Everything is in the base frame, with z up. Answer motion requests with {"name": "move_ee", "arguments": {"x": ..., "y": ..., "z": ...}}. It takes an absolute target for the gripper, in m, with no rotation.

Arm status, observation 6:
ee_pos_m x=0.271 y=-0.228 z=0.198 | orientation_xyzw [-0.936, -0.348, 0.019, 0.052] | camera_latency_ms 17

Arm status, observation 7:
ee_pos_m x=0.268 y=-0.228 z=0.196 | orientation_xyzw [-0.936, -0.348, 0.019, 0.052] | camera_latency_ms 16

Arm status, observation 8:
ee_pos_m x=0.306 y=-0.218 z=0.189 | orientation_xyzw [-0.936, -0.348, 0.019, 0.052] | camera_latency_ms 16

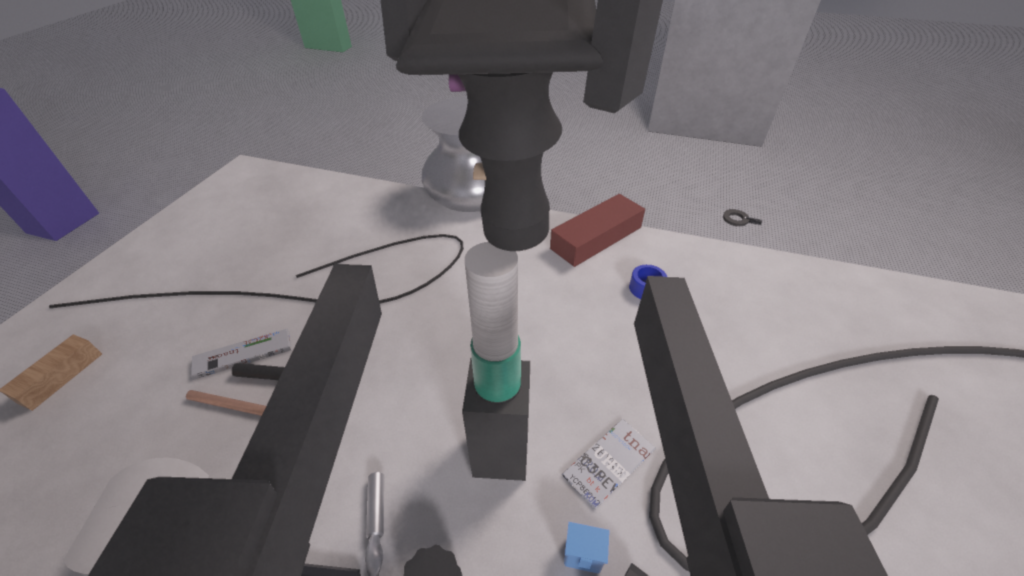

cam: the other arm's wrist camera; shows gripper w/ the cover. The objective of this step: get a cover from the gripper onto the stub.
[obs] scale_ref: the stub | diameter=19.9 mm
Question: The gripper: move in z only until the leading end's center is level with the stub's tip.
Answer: {"name": "move_ee", "arguments": {"x": 0.306, "y": -0.218, "z": 0.187}}
